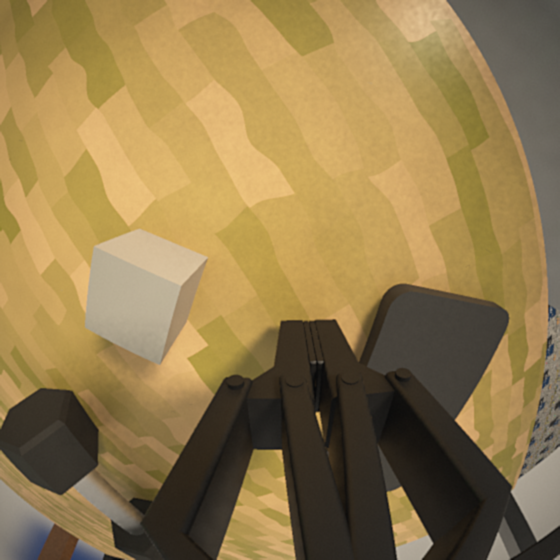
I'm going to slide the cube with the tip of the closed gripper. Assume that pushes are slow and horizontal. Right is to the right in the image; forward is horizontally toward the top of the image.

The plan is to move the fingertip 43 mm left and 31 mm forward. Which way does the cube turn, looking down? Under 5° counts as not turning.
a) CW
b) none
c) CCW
c
